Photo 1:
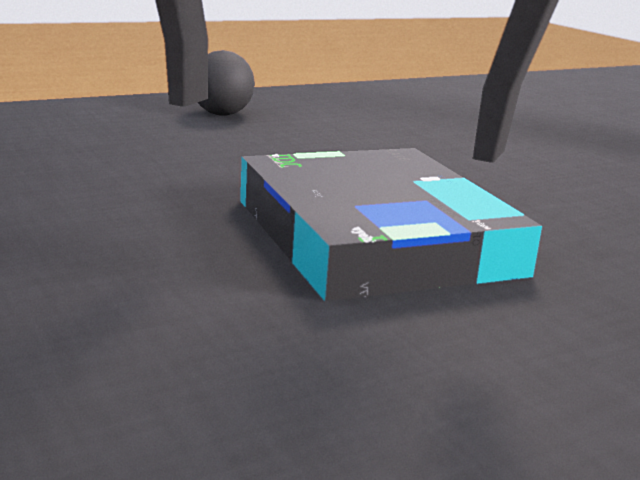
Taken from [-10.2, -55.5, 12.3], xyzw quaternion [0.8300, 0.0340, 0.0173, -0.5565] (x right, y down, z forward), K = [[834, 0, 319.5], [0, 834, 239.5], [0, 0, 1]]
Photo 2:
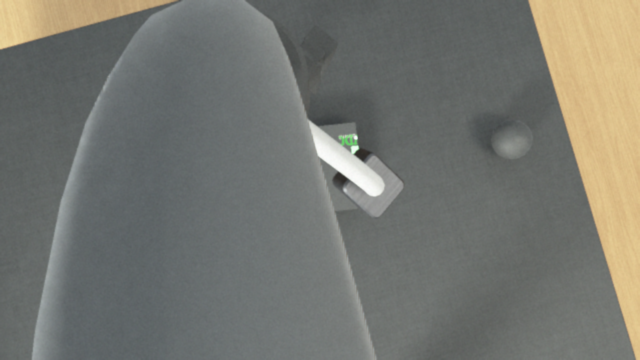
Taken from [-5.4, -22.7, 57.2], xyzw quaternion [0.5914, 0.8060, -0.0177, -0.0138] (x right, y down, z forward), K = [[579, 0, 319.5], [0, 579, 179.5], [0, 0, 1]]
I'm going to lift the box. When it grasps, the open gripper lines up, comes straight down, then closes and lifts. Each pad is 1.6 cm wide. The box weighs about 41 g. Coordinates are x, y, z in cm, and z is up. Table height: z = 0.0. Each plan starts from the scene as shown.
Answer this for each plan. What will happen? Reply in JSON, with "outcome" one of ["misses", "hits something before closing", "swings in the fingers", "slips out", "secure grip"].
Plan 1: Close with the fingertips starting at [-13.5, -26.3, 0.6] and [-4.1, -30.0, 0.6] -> {"outcome": "slips out"}
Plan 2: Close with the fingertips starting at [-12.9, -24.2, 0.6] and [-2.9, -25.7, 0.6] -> {"outcome": "hits something before closing"}
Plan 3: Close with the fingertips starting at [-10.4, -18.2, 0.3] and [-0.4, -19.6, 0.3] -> {"outcome": "slips out"}
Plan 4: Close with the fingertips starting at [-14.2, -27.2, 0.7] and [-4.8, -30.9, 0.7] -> {"outcome": "slips out"}
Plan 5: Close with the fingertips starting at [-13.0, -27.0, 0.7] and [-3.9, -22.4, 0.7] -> {"outcome": "secure grip"}
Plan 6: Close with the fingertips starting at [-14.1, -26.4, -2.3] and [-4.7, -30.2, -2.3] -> {"outcome": "hits something before closing"}
